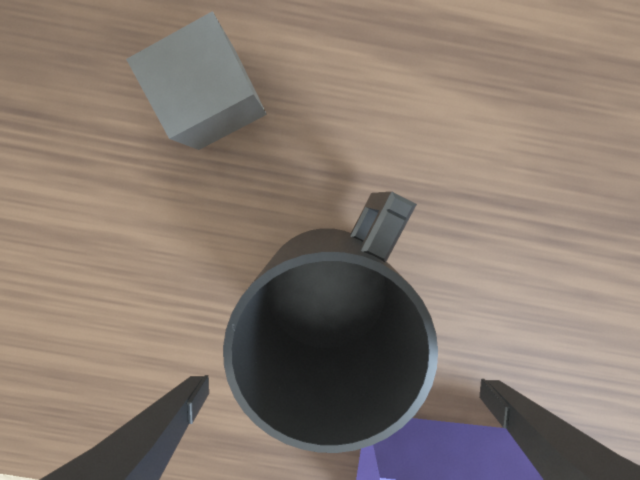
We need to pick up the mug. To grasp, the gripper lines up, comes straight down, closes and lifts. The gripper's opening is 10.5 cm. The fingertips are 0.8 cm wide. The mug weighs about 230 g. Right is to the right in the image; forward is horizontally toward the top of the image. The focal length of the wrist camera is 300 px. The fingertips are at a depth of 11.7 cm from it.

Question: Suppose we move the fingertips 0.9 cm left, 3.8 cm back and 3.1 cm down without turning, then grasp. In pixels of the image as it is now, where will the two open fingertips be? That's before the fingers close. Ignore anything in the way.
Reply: [219, 415] and [425, 418]

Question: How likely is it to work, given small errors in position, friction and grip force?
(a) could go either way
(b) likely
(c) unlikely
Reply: c

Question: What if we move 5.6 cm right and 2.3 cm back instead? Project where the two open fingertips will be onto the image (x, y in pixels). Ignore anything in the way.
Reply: [352, 437] and [615, 441]

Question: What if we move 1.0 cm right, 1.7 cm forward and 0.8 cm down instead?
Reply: [238, 332] and [495, 336]

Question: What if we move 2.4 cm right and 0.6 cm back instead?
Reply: [271, 398] and [539, 402]
